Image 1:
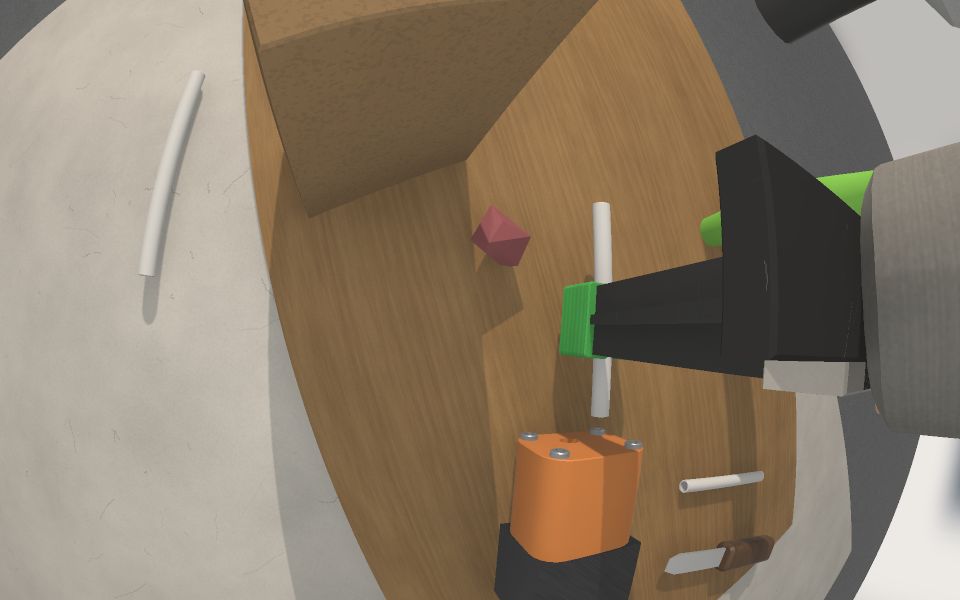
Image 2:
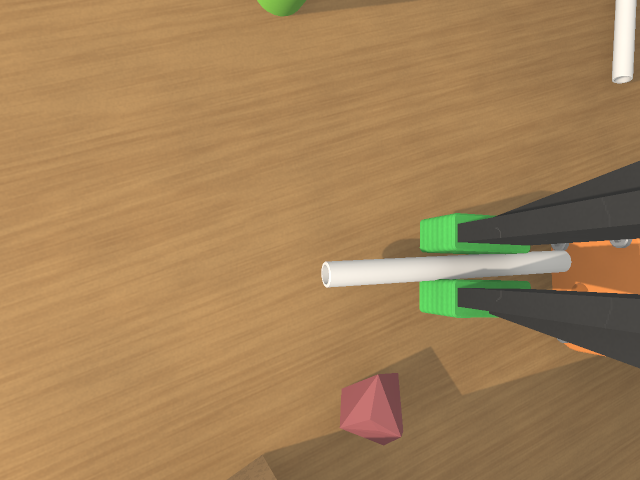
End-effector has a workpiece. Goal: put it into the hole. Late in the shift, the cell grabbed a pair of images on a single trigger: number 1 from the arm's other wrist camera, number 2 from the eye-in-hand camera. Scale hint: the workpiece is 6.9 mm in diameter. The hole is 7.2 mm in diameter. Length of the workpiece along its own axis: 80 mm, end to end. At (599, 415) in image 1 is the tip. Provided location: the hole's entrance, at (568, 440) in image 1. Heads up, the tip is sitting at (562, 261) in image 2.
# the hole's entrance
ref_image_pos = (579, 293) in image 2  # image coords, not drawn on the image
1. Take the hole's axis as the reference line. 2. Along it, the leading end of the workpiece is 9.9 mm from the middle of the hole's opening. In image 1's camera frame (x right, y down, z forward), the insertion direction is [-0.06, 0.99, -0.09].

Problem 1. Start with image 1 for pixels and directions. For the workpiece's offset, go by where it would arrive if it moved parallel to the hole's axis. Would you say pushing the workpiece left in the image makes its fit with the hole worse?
No
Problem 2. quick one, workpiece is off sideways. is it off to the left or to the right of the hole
to the right
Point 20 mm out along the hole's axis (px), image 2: (530, 295)
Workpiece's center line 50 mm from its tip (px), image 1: (603, 282)
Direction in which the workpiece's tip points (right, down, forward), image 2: [0.95, -0.03, 0.32]
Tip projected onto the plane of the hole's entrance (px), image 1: (597, 440)
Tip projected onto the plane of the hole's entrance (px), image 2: (586, 261)
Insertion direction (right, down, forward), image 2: [0.95, 0.01, 0.31]
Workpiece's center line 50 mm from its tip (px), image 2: (424, 268)
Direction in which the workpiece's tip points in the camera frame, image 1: [-0.02, 1.00, -0.07]
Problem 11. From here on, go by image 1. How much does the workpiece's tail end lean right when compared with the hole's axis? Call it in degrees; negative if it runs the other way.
-2
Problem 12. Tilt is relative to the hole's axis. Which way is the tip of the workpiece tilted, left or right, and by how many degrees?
Right, 2 degrees
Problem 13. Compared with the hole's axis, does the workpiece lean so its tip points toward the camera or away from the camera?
Away
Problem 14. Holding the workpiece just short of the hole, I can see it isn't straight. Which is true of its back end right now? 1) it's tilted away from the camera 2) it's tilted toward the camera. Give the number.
2
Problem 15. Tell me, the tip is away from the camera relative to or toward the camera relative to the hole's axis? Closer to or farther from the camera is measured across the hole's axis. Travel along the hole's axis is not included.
Away
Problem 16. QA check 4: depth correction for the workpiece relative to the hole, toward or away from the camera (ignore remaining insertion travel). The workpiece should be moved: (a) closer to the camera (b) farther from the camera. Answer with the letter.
a
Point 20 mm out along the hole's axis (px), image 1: (573, 388)
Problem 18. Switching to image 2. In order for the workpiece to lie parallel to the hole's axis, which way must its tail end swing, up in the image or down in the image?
Up
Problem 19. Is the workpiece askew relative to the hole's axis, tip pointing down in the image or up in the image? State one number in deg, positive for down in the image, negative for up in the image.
-2
